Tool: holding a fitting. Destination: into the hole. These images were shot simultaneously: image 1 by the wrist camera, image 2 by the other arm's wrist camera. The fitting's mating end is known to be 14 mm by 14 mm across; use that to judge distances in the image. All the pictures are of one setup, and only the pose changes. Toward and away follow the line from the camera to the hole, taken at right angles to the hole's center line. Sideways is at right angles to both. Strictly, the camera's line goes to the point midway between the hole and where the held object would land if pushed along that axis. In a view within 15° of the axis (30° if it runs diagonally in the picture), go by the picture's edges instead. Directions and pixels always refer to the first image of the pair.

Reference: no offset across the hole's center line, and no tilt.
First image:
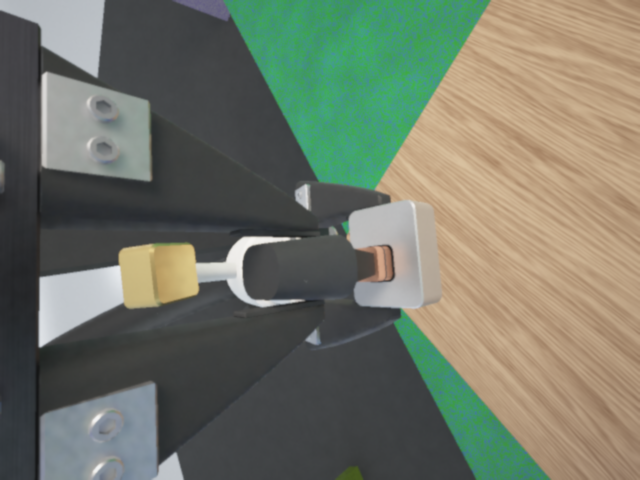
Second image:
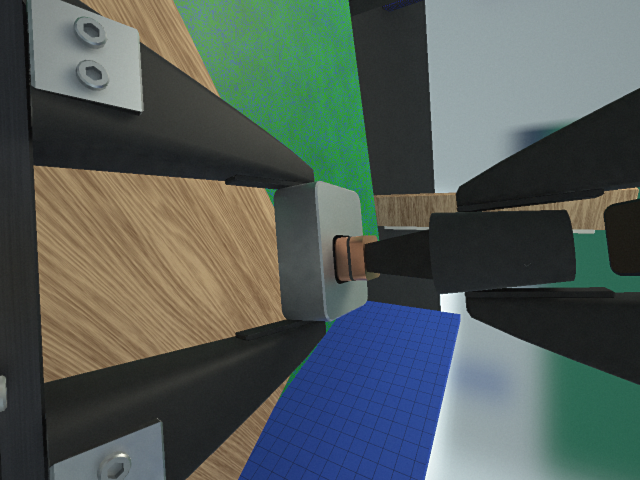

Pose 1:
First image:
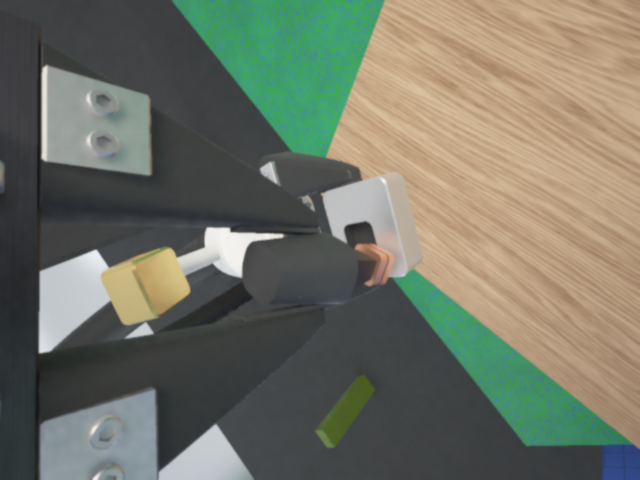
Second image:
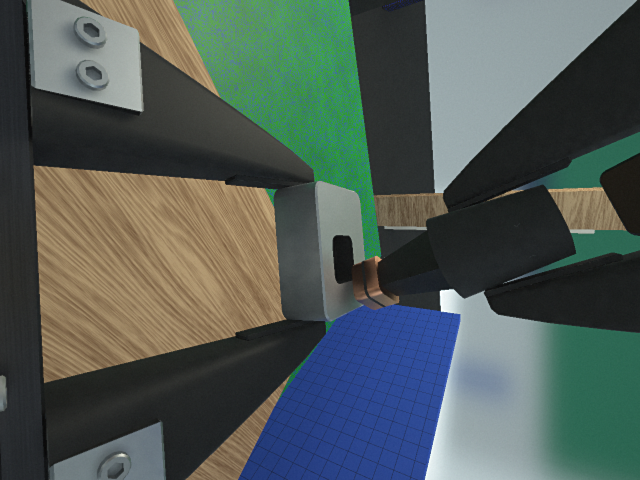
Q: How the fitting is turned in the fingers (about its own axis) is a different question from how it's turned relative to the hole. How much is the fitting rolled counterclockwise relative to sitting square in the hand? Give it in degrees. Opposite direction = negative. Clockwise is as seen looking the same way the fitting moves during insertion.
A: -29
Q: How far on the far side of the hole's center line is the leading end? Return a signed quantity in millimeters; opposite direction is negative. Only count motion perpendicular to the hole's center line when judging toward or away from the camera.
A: -3.9
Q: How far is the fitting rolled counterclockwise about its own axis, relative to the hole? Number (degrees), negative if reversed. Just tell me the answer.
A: -29
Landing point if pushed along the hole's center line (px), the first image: [381, 261]
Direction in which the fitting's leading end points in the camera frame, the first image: [0.72, 0.01, 0.69]

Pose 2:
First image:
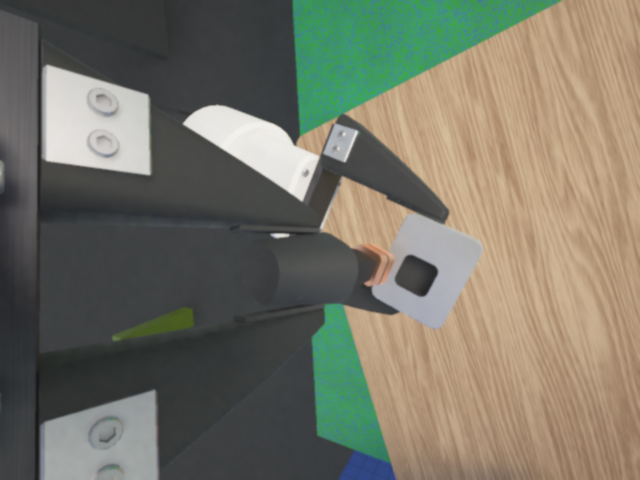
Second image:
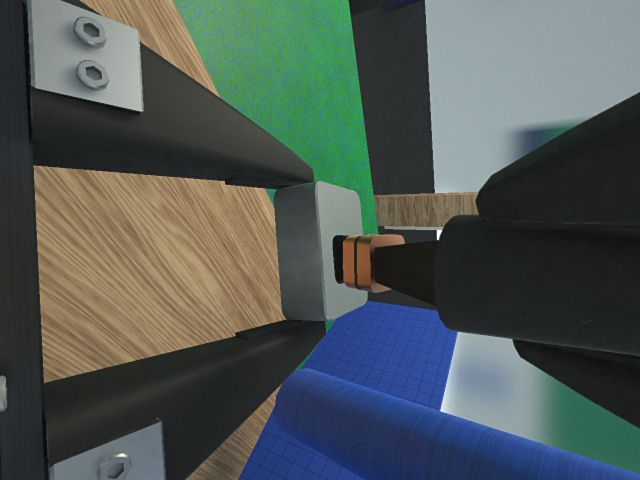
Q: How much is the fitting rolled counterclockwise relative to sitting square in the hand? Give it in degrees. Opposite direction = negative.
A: -31
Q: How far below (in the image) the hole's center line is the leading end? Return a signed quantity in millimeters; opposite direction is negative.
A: -6.1
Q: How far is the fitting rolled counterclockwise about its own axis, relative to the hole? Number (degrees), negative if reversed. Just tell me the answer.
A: 2
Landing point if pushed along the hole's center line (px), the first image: [385, 260]
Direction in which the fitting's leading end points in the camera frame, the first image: [0.72, 0.01, 0.69]

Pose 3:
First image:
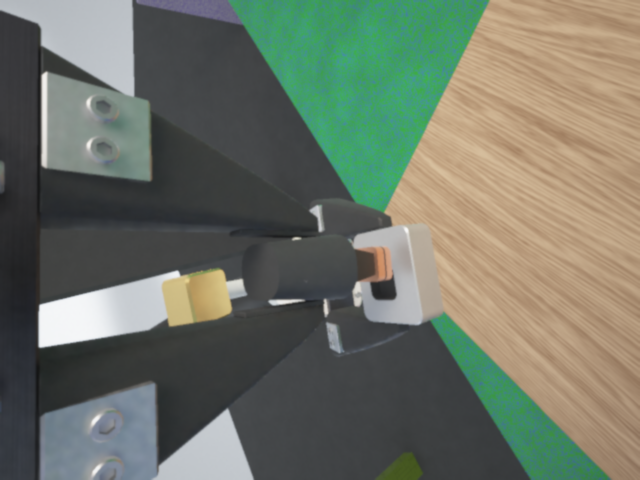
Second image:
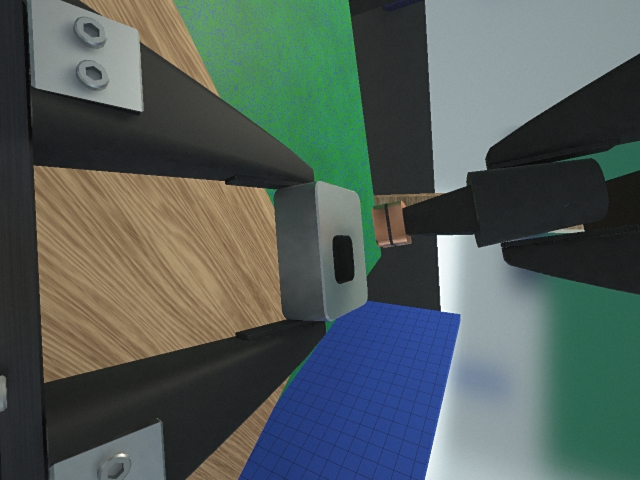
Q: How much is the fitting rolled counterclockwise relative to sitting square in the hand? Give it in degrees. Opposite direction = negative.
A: 0
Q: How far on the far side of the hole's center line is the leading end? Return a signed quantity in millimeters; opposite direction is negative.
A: -9.8
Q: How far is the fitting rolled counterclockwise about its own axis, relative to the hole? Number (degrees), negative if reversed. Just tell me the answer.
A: -2
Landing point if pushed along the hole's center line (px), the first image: [393, 261]
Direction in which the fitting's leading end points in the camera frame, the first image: [0.72, 0.01, 0.69]

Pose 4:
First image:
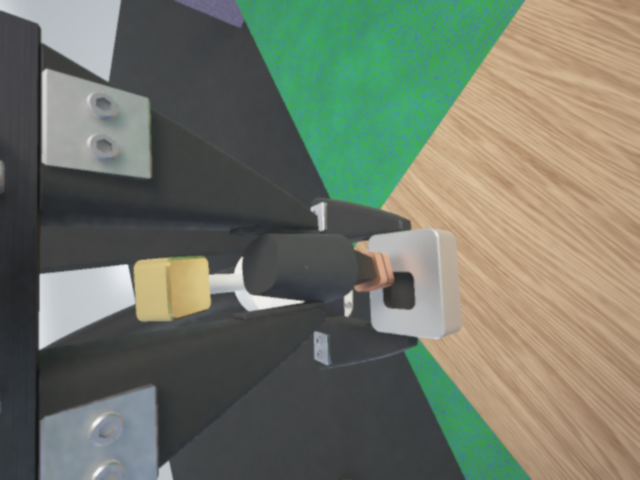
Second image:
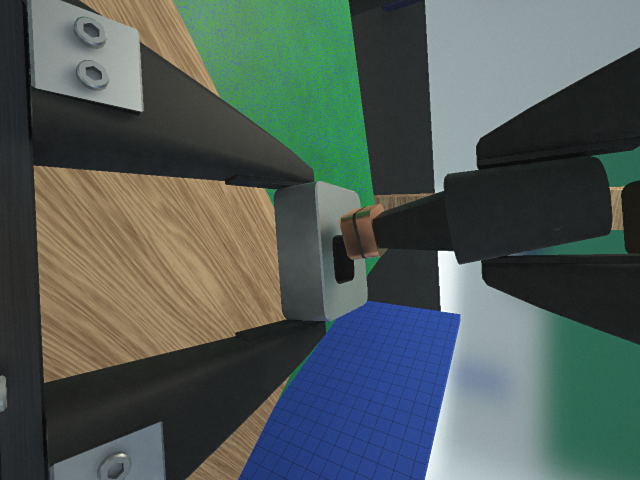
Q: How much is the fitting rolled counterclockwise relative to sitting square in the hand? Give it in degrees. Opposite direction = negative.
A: 15
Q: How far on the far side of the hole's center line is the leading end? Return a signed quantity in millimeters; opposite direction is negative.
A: 5.0
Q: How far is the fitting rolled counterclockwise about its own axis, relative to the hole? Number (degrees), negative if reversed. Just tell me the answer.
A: 16
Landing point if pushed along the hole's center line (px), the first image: [386, 272]
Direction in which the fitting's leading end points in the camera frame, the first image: [0.73, 0.11, 0.68]
